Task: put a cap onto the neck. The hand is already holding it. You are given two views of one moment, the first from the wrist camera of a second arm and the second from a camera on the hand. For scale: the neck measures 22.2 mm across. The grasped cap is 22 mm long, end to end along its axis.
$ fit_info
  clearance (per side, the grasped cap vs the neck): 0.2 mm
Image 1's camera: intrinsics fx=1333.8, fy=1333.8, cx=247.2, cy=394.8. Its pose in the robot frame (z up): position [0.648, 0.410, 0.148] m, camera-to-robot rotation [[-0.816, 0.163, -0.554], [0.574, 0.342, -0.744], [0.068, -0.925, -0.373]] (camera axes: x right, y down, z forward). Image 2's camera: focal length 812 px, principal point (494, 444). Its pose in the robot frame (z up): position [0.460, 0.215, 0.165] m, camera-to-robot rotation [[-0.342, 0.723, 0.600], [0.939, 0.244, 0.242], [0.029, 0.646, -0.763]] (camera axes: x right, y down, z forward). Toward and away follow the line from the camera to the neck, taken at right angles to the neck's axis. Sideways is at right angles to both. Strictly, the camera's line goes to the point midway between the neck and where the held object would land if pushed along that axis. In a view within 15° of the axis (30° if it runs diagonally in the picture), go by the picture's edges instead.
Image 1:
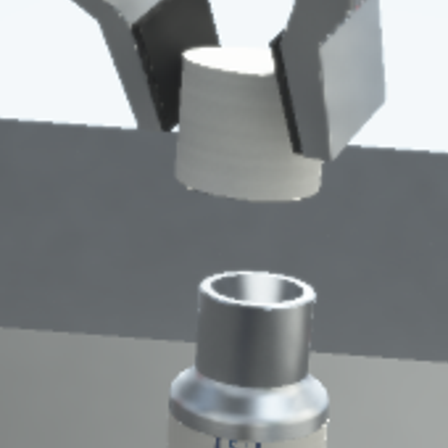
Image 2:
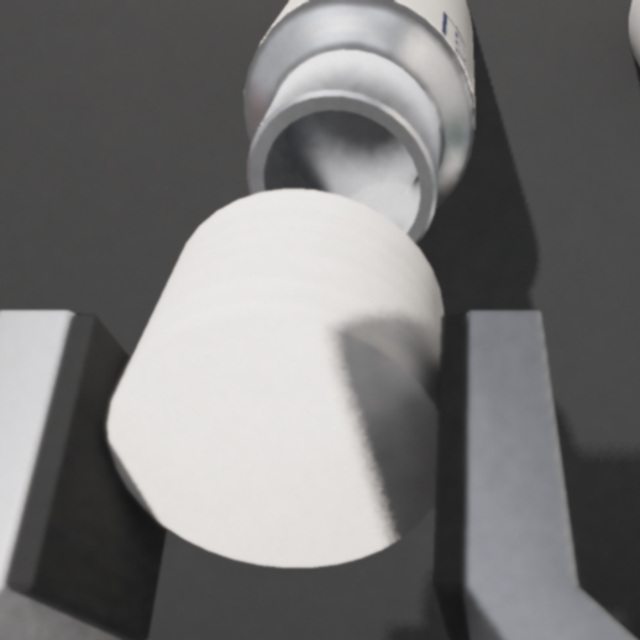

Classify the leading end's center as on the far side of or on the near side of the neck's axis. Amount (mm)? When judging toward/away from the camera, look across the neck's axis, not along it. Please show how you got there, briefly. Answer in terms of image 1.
Image 1: leading end at (246, 182), neck at (257, 288)
Image 2: leading end at (311, 314), neck at (342, 189)
Let g be the gap along the axis, d the offset away from image 1's camera, and s the offset to the right in image 1
s ≈ -3.4 mm
In image 1 it looks 19.3 mm out along the axis: 0.95 g + 0.3 d = 19.3
In image 2 it looks 0.4 mm across the axis (right is positive): -0.82 d + 0.57 s = 0.4
Solving: g = 21.2 mm, d = -2.9 mm
Answer: 2.9 mm to the near side
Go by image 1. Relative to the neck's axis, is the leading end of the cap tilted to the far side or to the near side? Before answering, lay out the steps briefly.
If it were straight, the cap would be seen about 77° from end-on
It's seen about 76° from end-on
Its tail end leans 77 - 76 = 1° to the near side, so its leading end points to the far side
Answer: Far side
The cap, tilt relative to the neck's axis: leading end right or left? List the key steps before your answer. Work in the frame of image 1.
Leading end at (246, 182)
20 mm back along its center line: (257, 72)
If it were straight, that would be at (254, 71)
The difference has a component of 3.1 px right
At about 5.62 px/mm, that's 3.1 / 5.62 = 0.6 mm
Its tail end leans asin(0.6 / 20) = 2° that way, so its leading end points left
Answer: Left
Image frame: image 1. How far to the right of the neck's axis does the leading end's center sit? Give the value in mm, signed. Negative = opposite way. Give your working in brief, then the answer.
Leading end at (246, 182), neck at (257, 288)
Gap along the axis ≈ 21.1 mm
Pushed straight on, it lands at (239, 291)
Its miss has a component of 17.7 px left
Scale that way ≈ 5.24 px/mm
Offset = 17.7 / 5.24 = 3.4 mm
Answer: -3.4
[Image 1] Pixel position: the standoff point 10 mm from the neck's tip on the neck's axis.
(261, 237)
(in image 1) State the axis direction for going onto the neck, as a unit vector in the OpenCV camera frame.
[-0.07, 0.93, 0.37]
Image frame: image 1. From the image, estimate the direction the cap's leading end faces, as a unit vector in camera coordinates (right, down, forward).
[-0.09, 0.91, 0.40]
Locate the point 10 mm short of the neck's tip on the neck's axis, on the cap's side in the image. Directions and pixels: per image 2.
(332, 227)
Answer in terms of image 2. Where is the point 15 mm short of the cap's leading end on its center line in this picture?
(294, 405)
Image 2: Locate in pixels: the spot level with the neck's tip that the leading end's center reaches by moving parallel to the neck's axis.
(336, 223)
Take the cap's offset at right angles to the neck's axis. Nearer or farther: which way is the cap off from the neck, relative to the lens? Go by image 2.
Farther
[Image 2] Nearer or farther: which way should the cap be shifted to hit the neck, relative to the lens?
Nearer
